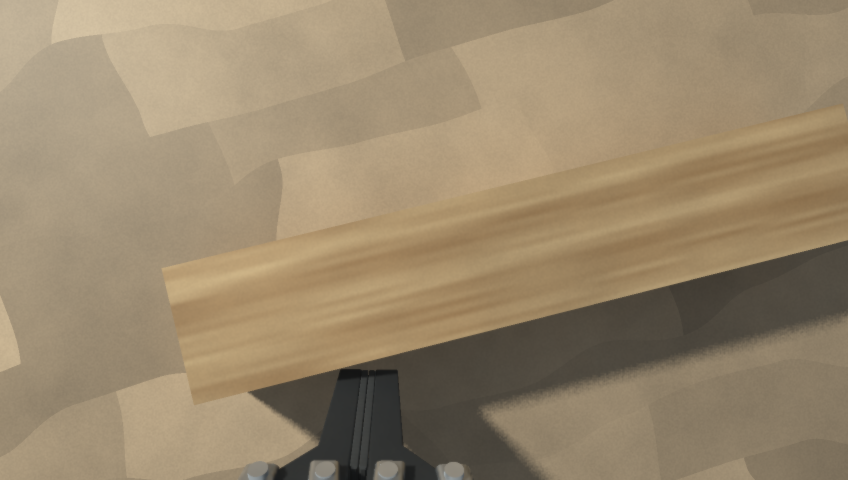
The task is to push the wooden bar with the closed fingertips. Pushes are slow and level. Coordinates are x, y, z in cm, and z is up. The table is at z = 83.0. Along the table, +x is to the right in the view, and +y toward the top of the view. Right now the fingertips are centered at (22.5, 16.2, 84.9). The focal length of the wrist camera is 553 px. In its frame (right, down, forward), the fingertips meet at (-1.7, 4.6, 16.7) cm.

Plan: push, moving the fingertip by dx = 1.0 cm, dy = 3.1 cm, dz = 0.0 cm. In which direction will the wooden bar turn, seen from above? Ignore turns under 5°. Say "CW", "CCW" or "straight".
CW

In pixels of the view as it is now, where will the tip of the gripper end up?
(403, 289)

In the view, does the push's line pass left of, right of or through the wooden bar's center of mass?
Left of it

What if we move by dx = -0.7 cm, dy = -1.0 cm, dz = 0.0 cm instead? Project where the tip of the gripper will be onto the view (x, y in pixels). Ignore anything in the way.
(345, 427)

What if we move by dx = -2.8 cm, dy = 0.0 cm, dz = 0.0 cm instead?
(274, 394)
